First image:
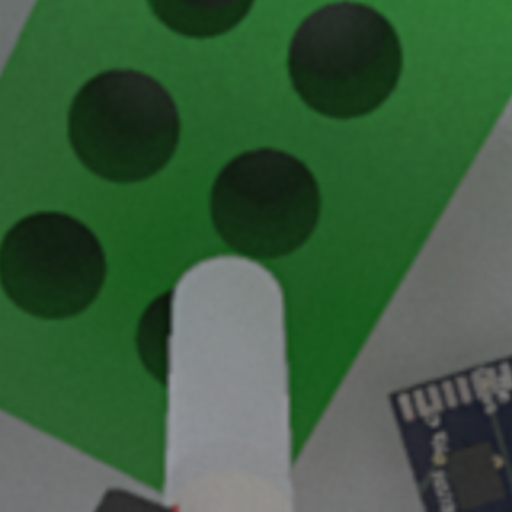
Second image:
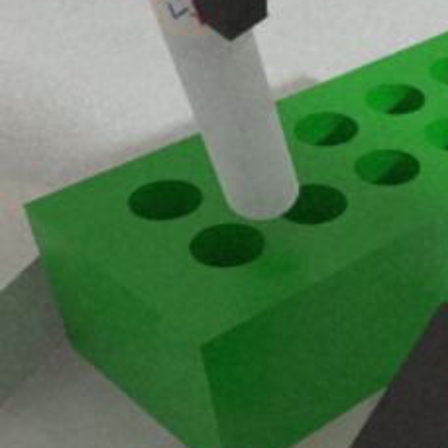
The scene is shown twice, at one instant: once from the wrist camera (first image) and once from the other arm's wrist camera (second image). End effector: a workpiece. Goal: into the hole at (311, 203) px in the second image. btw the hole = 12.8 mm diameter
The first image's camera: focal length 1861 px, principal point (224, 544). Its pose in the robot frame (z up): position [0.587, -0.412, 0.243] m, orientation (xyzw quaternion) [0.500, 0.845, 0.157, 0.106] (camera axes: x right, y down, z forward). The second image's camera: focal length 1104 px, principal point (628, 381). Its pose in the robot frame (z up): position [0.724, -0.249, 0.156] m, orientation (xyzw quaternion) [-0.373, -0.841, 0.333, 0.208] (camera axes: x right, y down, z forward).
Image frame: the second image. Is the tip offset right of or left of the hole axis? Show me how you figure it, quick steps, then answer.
Tip at (263, 195), hole at (311, 203)
Gap along the axis ≈ 7.2 mm
Pushed straight in, it lands at (268, 228)
Its miss has a component of 45.9 px left
Scale that way ≈ 5.78 px/mm
Offset = 45.9 / 5.78 = 7.9 mm
Answer: Left

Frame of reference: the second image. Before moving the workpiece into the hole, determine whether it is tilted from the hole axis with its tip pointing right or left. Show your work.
Tip at (263, 195)
30 mm back along its center line: (219, 65)
If it were straight, that would be at (239, 32)
The difference has a component of 22.7 px left
At about 6.96 px/mm, that's 22.7 / 6.96 = 3.3 mm
Its tail end leans asin(3.3 / 30) = 6° that way, so its tip points right
Answer: Right

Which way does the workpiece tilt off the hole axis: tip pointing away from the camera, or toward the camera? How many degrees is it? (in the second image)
15° away

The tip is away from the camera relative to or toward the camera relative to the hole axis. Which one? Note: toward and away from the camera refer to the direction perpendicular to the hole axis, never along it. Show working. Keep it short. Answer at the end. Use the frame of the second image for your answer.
Tip at (263, 195), hole at (311, 203)
Gap along the axis ≈ 7.2 mm
Pushed straight in, it lands at (268, 228)
Its miss has a component of 21.2 px toward the camera
Scale that way ≈ 3.3 px/mm
Offset = 21.2 / 3.3 = 6.4 mm
Answer: Toward
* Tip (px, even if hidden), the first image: (227, 301)
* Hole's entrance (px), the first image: (265, 204)
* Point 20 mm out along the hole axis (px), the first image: (264, 243)
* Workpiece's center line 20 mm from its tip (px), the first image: (228, 400)
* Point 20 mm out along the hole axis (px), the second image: (300, 106)
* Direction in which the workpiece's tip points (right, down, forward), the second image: [-0.07, 0.50, 0.86]
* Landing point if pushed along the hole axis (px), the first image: (229, 285)
